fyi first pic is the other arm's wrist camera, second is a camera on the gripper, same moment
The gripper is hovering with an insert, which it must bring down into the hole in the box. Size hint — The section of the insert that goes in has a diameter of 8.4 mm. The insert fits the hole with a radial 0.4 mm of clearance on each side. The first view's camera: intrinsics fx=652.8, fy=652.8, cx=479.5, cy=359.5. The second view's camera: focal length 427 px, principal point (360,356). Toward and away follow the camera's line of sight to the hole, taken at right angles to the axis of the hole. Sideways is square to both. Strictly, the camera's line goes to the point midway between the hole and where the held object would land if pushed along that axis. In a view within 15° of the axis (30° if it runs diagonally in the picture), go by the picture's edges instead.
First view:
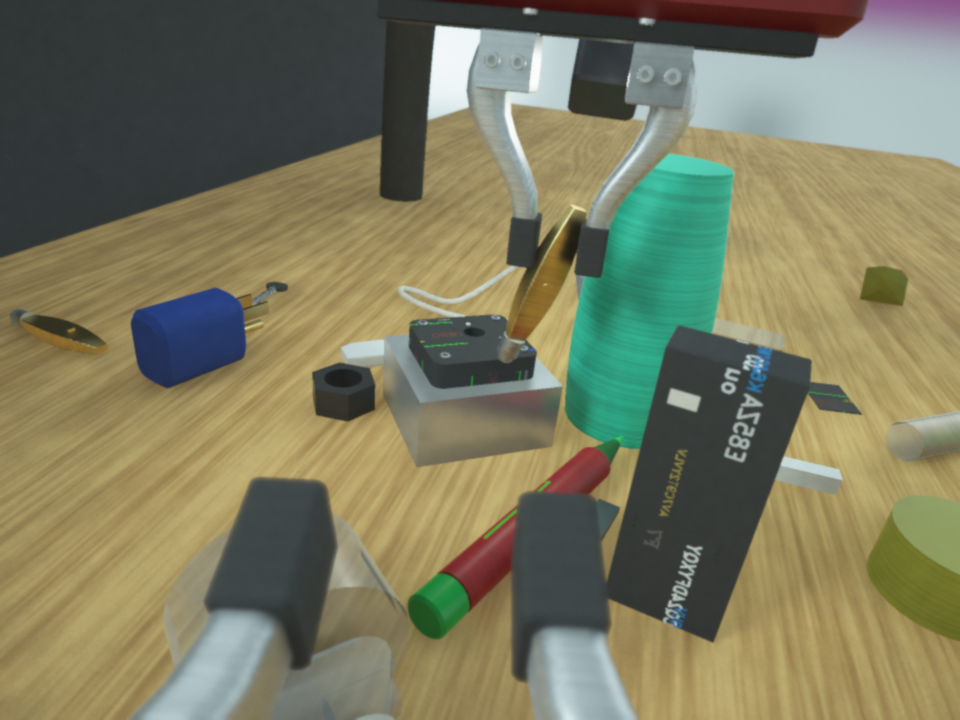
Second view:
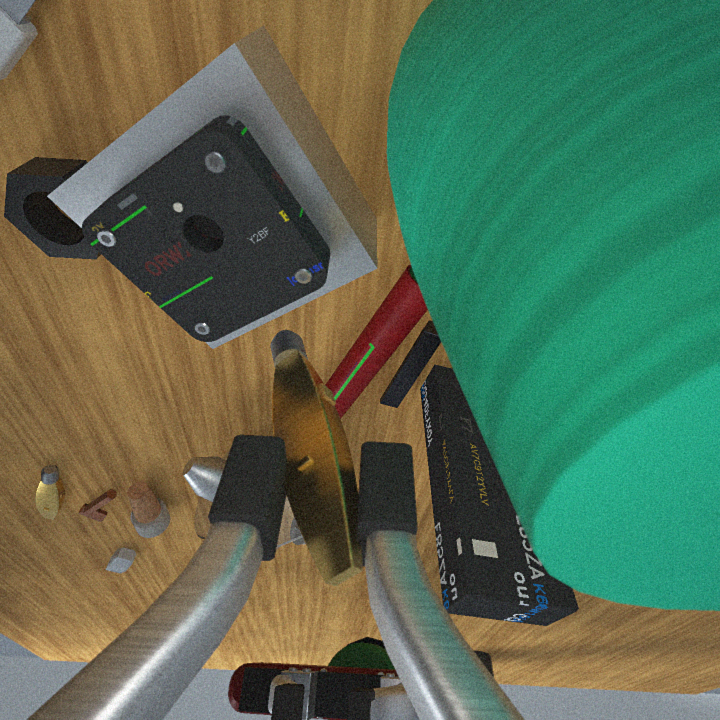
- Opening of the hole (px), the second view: (203,234)
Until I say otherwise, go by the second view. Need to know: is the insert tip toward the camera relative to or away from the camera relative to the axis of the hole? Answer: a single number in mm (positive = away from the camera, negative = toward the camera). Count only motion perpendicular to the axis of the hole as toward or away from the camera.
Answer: 17.5
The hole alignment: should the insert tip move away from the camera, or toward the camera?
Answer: Toward
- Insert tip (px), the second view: (285,338)
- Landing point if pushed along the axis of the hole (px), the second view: (287,329)
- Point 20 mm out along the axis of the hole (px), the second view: (173,282)
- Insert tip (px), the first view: (503,358)
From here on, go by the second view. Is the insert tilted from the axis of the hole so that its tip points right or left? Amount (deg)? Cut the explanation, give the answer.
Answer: 15° left
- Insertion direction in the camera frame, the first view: [-0.09, 0.88, 0.46]
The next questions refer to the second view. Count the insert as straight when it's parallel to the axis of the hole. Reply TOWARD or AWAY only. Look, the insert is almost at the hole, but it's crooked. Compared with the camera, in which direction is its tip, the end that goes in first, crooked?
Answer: AWAY
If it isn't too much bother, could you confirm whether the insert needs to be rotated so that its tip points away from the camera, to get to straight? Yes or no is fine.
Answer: No
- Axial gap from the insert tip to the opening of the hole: 3.8 mm
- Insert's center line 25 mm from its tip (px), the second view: (301,405)
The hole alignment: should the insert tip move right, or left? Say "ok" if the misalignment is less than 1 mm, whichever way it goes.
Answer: Left
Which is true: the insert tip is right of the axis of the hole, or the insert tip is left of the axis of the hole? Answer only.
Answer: Right
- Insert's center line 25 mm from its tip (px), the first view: (531,303)
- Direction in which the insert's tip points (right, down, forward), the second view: [-0.28, -0.63, 0.72]
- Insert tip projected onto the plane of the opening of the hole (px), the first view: (502,367)
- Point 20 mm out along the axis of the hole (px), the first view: (478,288)
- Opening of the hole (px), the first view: (474,331)
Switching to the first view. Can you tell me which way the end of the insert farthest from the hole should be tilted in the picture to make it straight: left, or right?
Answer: Left
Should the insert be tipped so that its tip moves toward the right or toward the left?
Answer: Its tip should move toward the right.
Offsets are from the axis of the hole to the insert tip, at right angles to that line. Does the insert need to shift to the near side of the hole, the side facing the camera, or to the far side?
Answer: far
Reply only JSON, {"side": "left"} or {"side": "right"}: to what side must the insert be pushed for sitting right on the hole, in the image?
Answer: {"side": "left"}
